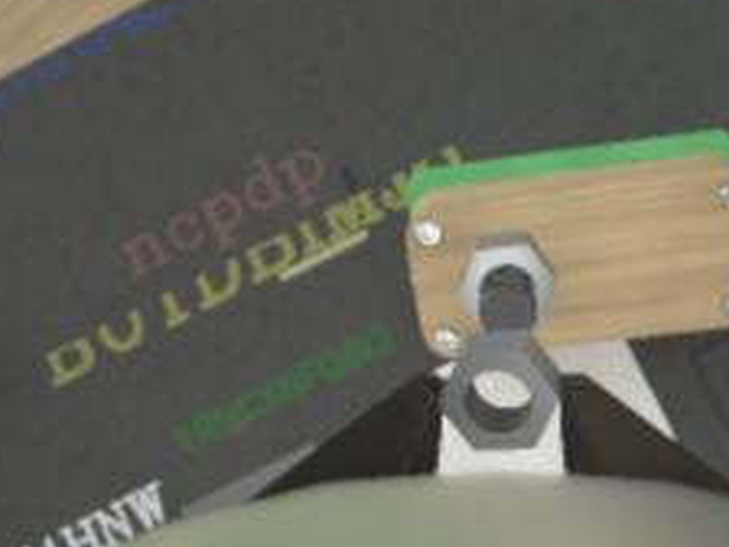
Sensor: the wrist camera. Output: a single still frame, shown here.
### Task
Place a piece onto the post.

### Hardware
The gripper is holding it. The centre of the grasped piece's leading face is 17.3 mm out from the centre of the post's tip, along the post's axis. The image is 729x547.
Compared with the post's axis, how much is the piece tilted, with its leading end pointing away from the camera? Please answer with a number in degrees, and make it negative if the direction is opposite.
-0.1
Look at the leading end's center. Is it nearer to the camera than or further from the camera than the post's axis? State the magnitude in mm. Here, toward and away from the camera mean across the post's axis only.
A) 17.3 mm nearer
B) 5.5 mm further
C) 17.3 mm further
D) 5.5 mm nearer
B
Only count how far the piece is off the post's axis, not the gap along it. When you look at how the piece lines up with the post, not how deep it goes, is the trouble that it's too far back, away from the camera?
Yes
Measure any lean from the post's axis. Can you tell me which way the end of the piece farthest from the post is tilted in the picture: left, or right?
Left
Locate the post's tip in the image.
(508, 316)
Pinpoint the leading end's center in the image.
(505, 378)
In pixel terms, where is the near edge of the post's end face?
(507, 289)
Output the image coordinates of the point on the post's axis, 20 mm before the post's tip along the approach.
(508, 357)
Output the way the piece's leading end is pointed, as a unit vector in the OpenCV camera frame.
[0.14, -0.47, 0.87]
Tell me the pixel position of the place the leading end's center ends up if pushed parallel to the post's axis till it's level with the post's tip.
(505, 341)
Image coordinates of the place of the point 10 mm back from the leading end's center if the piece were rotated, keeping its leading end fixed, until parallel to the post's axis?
(505, 402)
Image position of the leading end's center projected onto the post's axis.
(508, 351)
